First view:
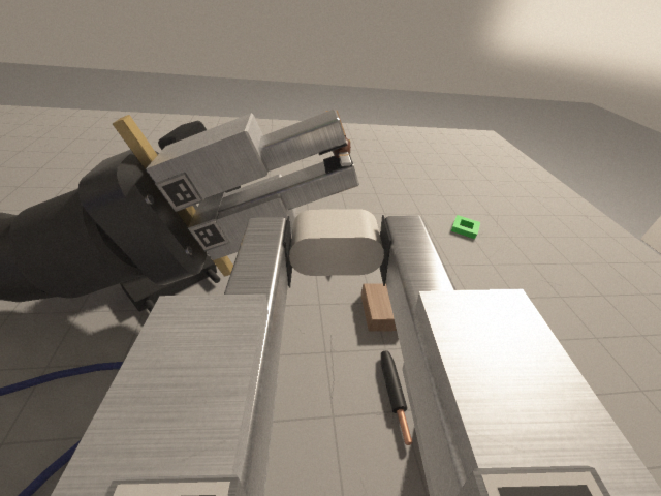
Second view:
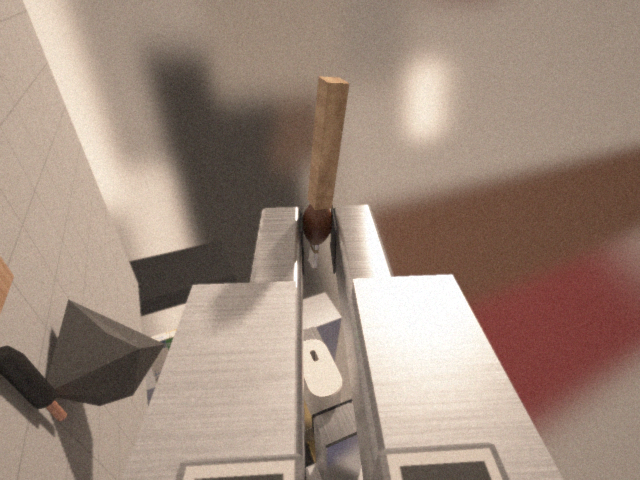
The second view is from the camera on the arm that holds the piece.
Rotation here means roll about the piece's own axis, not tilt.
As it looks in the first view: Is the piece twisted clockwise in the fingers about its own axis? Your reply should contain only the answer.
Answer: yes
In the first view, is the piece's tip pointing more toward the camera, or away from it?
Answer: toward
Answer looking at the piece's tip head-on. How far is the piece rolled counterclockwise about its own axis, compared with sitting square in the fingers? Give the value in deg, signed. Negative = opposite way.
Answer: -17
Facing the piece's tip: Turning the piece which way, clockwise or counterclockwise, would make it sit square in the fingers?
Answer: counterclockwise
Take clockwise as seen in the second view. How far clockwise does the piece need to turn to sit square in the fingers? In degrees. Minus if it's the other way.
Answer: 17
